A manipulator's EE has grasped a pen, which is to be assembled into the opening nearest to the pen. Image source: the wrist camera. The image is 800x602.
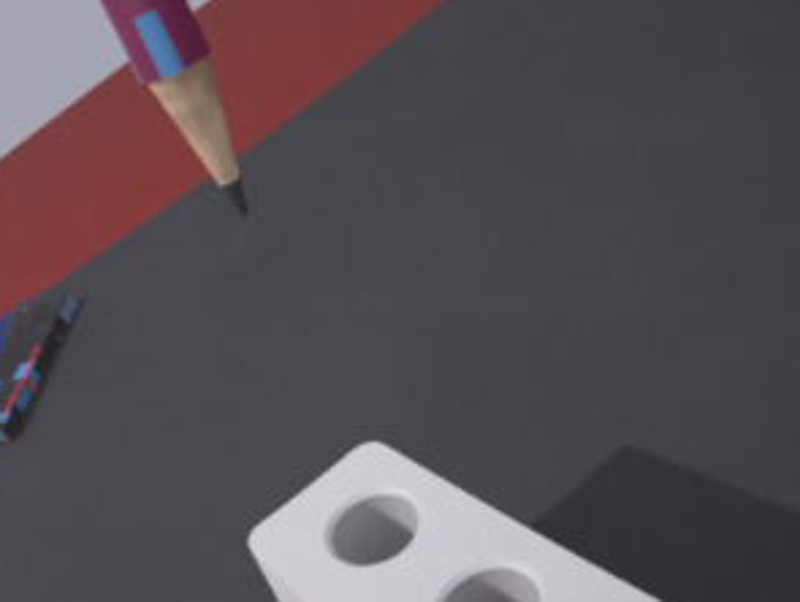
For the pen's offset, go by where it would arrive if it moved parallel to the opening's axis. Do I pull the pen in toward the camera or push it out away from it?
Pull it in toward the camera, 1.1 mm.
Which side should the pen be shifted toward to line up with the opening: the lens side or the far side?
the lens side
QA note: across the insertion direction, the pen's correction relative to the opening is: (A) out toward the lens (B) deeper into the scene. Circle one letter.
A
